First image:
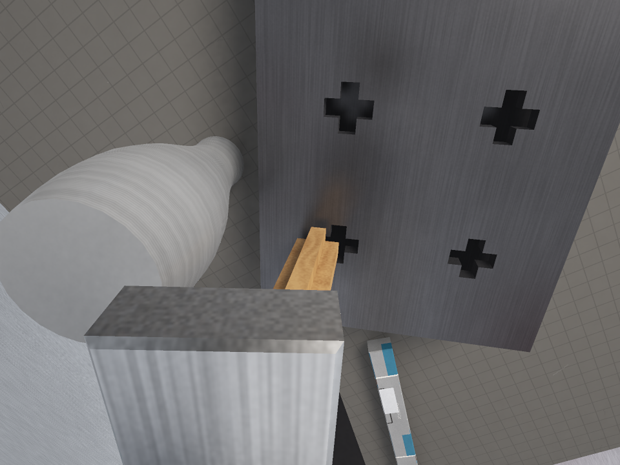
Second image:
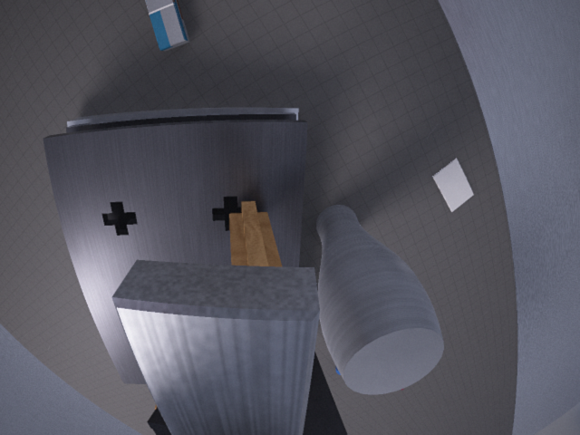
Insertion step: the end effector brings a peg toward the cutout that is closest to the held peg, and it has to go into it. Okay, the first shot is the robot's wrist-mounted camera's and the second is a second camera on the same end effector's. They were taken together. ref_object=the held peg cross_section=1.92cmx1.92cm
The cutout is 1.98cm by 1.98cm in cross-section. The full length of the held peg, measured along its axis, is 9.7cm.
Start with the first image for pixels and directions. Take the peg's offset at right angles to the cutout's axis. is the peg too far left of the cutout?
yes

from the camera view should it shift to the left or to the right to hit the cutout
to the right

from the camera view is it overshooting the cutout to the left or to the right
to the left
